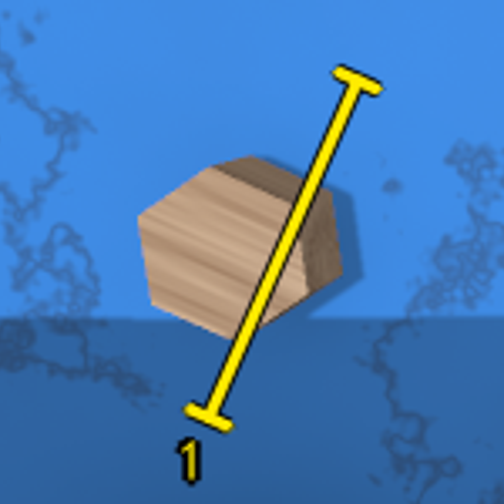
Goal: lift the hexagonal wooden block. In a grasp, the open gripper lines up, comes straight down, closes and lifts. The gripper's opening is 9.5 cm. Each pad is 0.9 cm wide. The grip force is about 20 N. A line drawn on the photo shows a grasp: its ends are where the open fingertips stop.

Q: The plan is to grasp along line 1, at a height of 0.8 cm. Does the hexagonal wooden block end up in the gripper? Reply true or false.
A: true
